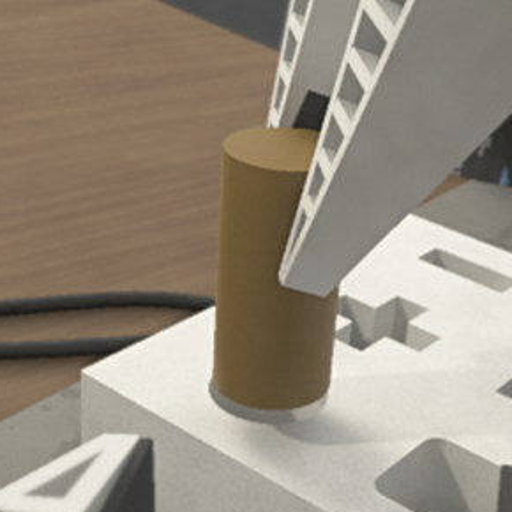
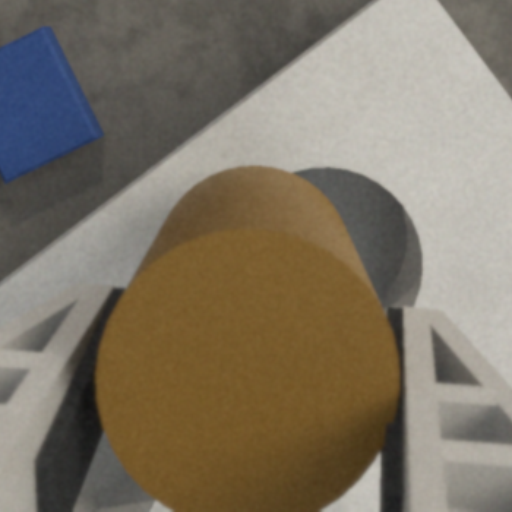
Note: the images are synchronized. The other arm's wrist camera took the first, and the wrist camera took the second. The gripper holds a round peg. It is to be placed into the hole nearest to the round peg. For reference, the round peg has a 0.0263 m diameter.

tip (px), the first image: (271, 377)
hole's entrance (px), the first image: (268, 389)
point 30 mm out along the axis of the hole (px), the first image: (279, 275)
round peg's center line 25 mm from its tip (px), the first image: (279, 276)
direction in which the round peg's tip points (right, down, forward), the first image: [-0.10, 0.91, 0.40]
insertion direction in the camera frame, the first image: [-0.12, 0.90, 0.42]
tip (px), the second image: (253, 263)
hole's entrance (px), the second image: (324, 265)
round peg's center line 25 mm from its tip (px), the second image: (251, 305)
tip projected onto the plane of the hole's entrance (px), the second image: (255, 250)
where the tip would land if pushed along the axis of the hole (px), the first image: (268, 413)

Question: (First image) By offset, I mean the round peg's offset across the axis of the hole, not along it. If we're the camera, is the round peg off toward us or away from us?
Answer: toward us

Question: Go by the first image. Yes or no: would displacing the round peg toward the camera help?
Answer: No

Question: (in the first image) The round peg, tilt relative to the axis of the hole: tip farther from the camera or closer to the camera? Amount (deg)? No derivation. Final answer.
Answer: 1° closer

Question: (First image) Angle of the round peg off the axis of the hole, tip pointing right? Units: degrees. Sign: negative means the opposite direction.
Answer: +1

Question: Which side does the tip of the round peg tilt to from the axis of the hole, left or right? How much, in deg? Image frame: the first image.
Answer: 1° right
